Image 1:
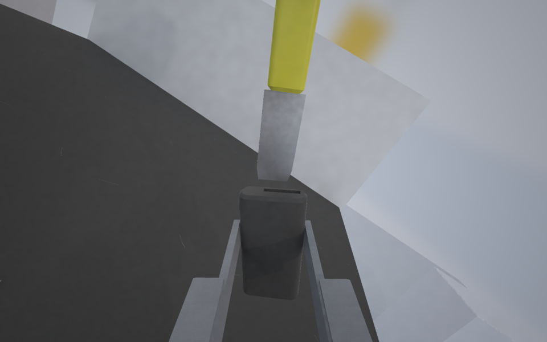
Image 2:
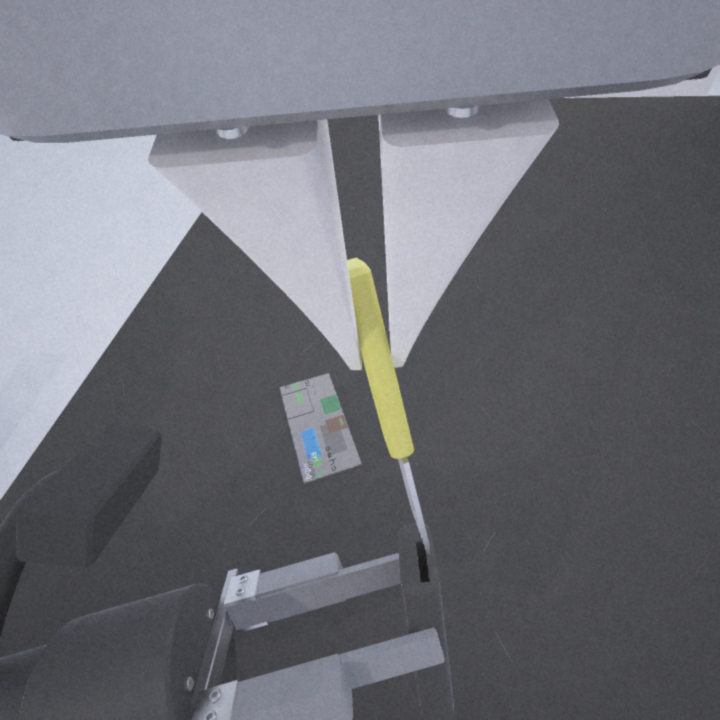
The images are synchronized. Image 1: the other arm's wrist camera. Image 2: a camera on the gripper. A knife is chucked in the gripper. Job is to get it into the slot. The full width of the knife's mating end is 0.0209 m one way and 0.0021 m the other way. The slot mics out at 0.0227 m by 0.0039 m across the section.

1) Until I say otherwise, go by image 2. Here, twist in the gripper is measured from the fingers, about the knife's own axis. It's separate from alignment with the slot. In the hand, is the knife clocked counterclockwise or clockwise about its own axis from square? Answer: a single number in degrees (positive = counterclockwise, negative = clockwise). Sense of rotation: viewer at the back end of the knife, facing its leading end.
10
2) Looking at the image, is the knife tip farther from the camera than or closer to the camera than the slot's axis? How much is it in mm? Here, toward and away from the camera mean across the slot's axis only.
Farther, 6 mm
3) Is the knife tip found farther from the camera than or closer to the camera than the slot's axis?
Farther
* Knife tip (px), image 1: (272, 179)
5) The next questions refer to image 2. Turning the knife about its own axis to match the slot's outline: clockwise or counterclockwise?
Clockwise
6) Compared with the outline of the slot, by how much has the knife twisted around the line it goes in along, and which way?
Anticlockwise, 9°.
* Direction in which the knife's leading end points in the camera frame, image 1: [-0.12, 0.89, 0.44]
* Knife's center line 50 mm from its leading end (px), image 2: (399, 447)
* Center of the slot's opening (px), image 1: (282, 191)
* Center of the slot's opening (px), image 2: (422, 560)
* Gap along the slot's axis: 6 mm
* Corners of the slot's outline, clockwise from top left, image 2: (415, 541), (424, 541), (430, 581), (420, 582)
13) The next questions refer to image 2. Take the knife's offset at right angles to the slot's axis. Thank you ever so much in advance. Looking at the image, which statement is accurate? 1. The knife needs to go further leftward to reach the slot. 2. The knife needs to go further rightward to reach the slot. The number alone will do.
1
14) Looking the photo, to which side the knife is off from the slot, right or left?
Right
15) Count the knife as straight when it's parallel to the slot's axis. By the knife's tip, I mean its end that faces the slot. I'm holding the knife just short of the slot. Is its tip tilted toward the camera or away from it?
Away from the camera.
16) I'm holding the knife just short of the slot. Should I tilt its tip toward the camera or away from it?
Toward the camera.
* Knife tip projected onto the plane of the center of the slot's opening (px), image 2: (424, 549)
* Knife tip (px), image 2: (423, 538)
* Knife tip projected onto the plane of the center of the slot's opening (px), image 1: (272, 189)
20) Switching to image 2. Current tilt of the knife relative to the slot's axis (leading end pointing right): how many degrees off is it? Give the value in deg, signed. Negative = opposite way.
5
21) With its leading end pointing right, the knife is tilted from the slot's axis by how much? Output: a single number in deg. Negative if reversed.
5
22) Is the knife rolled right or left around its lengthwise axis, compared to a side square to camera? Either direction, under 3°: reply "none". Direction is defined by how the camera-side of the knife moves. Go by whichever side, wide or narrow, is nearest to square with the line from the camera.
Right
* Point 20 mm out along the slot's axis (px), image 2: (417, 522)
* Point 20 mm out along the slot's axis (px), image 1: (283, 159)
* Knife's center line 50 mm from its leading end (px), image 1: (285, 92)
